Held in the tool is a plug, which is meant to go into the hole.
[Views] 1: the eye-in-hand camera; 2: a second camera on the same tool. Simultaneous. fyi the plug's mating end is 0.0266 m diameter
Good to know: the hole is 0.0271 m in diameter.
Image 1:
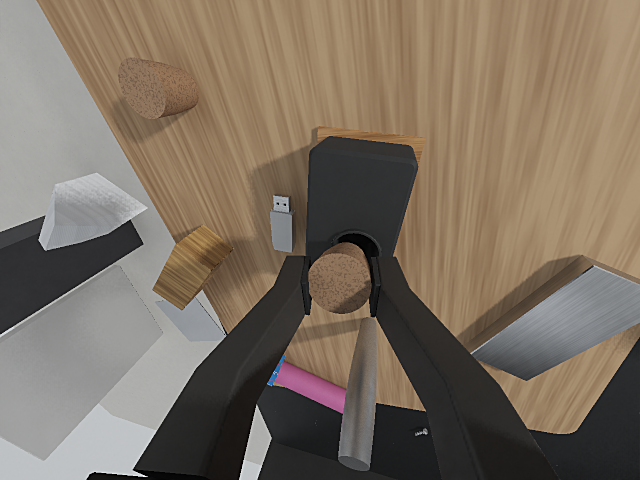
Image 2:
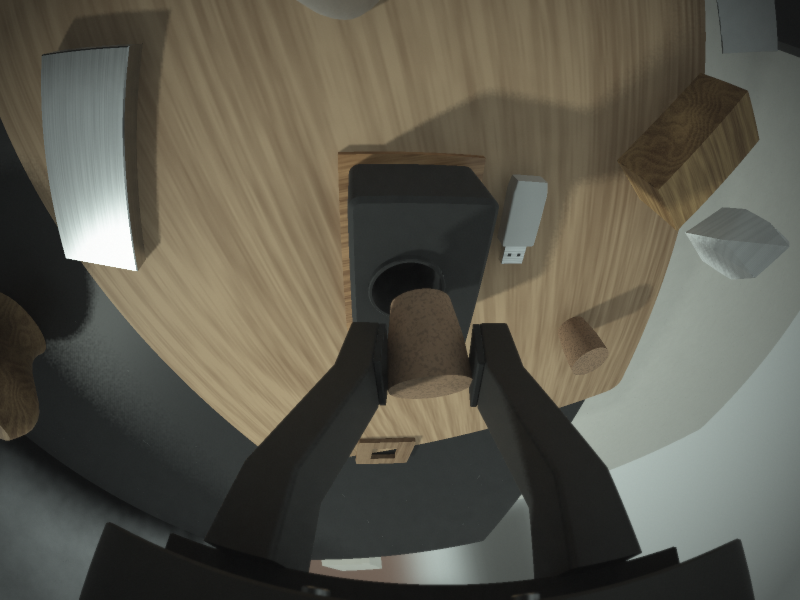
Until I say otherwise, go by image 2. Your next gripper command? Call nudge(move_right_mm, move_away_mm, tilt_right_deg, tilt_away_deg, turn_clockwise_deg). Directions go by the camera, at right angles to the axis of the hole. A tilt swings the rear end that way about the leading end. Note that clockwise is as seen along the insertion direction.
nudge(-3.8, -0.3, 5, -18, 0)
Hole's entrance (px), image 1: [355, 253]
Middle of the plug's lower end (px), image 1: [346, 261]
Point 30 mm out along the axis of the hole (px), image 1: [346, 288]
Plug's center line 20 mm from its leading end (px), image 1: [341, 274]
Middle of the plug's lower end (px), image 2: [420, 304]
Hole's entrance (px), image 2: [407, 291]
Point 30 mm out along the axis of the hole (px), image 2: [419, 352]
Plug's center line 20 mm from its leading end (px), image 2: [427, 355]
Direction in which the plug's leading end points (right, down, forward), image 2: [-0.08, -0.87, 0.49]
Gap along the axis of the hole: 8.2 mm
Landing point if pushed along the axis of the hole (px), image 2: [417, 289]
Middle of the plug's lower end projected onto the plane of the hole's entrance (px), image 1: [348, 253]
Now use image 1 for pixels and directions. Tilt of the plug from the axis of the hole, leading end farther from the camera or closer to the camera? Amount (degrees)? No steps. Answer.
18° farther
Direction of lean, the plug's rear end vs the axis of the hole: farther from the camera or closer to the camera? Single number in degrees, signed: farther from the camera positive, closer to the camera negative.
-18
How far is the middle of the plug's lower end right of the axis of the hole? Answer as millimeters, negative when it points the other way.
-3.7
